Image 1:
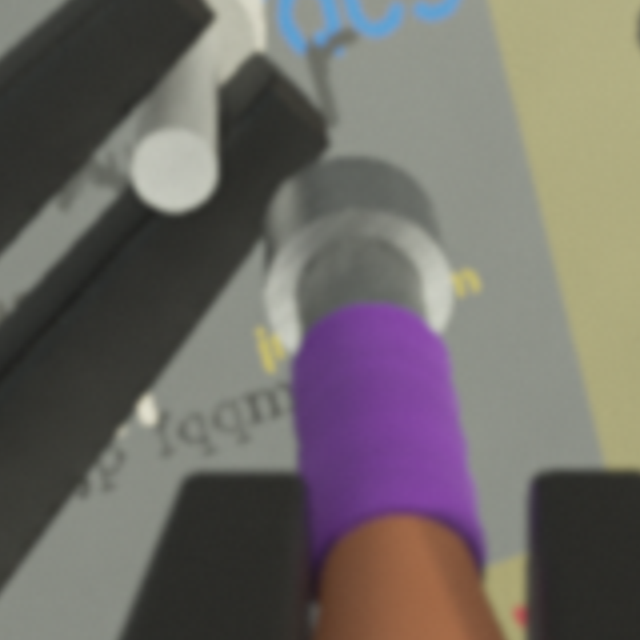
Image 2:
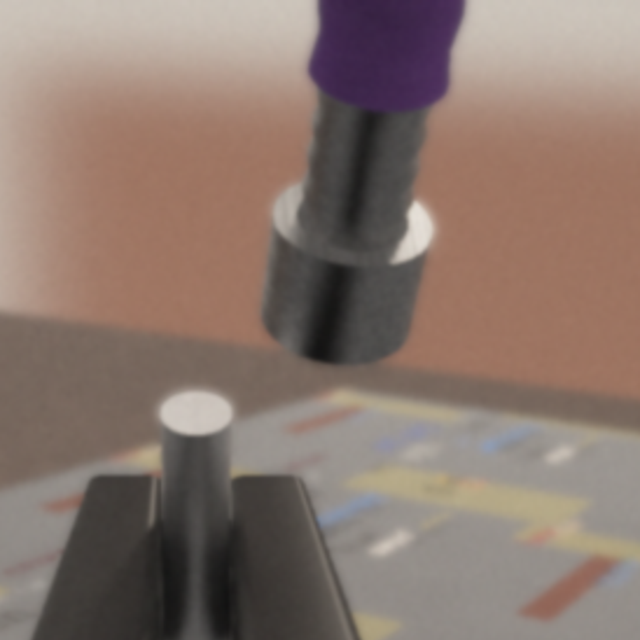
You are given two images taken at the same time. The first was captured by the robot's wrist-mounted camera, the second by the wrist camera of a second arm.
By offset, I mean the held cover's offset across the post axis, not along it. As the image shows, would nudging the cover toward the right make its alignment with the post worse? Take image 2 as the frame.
Yes
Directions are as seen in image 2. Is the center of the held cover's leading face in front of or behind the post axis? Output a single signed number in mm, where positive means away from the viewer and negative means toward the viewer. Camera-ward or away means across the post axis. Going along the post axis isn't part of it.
5.9
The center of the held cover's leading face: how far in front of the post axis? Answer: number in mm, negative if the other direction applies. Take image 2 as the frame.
-5.9
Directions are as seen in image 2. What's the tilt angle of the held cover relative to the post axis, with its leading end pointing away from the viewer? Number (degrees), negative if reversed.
3
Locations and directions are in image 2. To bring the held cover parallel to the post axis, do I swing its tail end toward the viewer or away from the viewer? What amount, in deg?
3° away
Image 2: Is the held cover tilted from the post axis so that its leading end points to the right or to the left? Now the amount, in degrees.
5° left
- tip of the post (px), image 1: (174, 169)
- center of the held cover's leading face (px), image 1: (351, 236)
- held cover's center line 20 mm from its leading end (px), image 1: (372, 388)
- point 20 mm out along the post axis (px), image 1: (167, 279)
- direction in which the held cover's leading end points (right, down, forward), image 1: [-0.08, -0.51, 0.86]
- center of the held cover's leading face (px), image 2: (334, 321)
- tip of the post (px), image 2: (196, 412)
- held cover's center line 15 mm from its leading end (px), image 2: (368, 129)
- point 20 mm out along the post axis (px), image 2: (196, 145)
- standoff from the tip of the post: 4.0 mm
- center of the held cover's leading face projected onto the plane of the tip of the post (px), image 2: (330, 368)
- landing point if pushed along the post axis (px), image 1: (348, 215)
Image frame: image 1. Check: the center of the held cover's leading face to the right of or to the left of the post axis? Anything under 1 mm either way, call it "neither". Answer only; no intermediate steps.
right
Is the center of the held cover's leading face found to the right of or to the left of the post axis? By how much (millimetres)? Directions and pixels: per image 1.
10.7 mm right
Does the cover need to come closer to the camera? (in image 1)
Yes.
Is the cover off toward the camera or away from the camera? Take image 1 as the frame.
away from the camera
